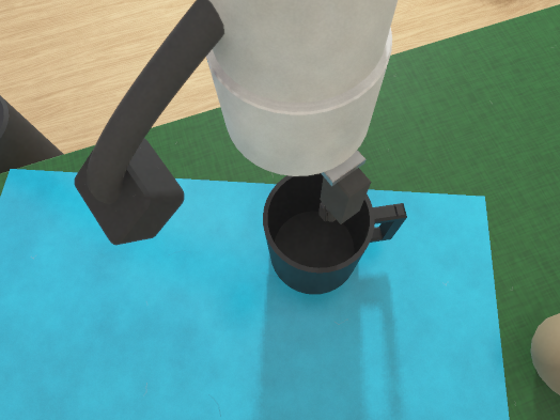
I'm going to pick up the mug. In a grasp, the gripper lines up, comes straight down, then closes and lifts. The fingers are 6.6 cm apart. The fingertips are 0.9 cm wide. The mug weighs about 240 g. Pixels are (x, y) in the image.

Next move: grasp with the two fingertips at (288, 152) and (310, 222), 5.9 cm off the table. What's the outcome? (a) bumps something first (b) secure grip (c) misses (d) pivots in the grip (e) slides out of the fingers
b
